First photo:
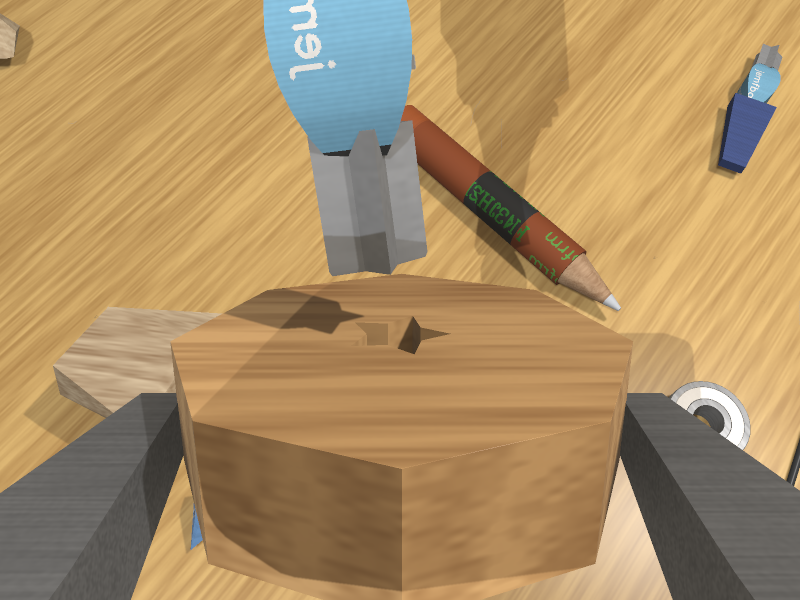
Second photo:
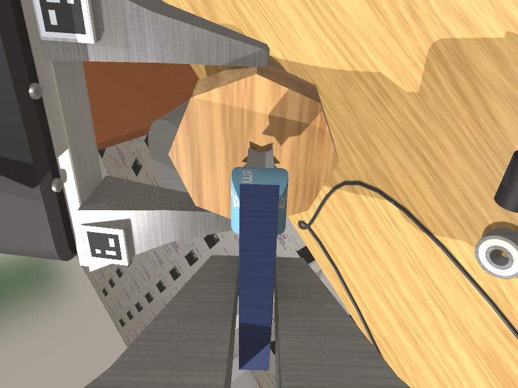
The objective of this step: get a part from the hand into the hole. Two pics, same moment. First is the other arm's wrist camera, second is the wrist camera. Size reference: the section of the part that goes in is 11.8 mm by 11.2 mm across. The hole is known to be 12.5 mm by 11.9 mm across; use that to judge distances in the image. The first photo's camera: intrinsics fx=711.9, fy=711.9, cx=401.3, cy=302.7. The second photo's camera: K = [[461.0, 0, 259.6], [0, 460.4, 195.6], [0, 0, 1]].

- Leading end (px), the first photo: [375, 262]
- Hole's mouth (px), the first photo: [396, 333]
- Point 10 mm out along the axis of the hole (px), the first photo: [396, 253]
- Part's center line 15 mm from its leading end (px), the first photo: [356, 131]
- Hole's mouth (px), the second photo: [261, 156]
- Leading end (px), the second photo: [260, 163]
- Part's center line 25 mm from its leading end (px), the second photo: [259, 199]
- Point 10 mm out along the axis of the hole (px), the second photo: [260, 172]
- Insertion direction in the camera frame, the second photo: [0.02, -0.54, 0.84]
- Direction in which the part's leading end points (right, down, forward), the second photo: [0.01, -0.43, 0.90]
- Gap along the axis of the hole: 8.9 mm
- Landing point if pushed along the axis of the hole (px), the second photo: [260, 149]
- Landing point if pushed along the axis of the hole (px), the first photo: [376, 334]

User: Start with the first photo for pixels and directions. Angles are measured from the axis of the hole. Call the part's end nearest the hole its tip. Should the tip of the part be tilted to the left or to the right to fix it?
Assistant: The tip should be tilted to the left.

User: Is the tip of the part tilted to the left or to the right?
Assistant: The tip is tilted to the right.

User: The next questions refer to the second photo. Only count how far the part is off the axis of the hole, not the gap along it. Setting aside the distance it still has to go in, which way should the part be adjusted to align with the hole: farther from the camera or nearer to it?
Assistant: Farther
